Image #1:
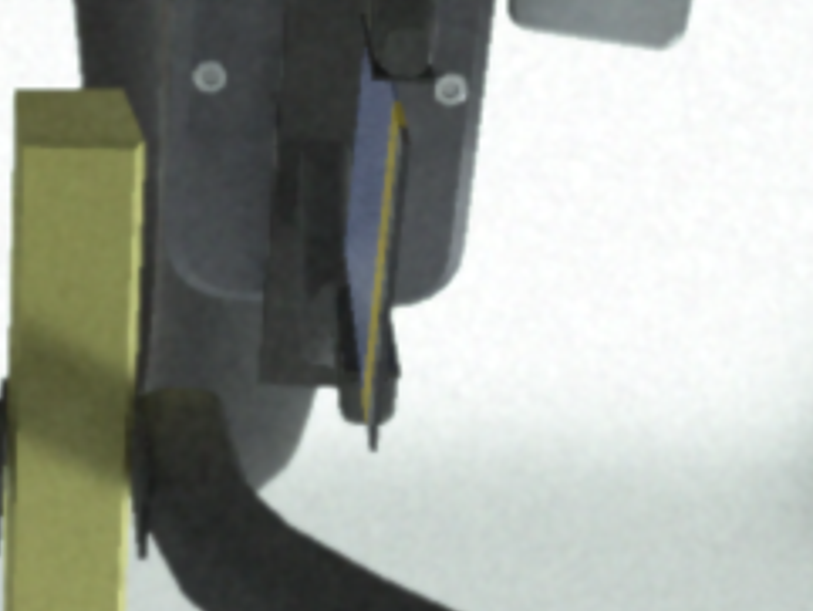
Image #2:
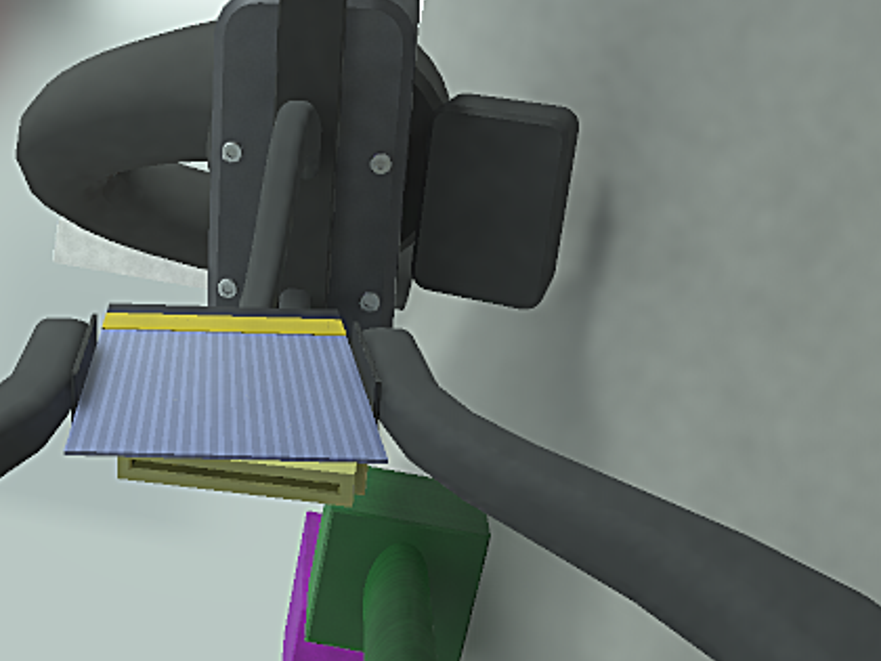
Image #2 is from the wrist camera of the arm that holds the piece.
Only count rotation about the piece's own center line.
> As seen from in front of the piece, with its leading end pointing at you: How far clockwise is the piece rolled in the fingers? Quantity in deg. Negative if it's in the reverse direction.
0
